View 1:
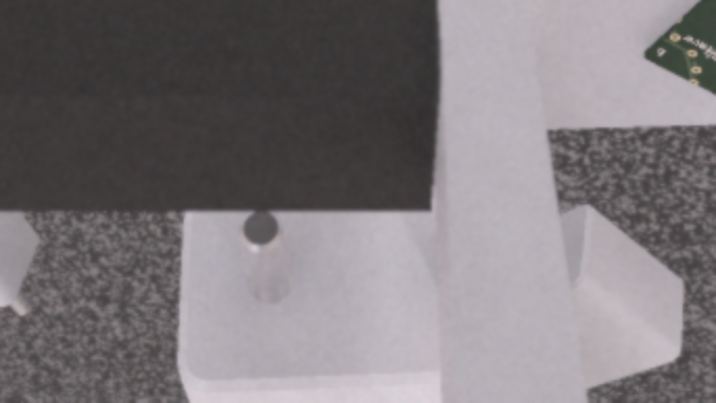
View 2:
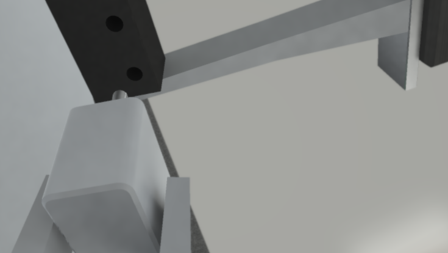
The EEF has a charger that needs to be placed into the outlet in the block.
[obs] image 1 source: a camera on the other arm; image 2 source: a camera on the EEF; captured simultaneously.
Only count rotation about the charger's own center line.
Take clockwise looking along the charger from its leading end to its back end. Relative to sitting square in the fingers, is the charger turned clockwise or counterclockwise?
Clockwise

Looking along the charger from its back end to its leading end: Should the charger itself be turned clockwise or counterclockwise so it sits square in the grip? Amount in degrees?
12° clockwise
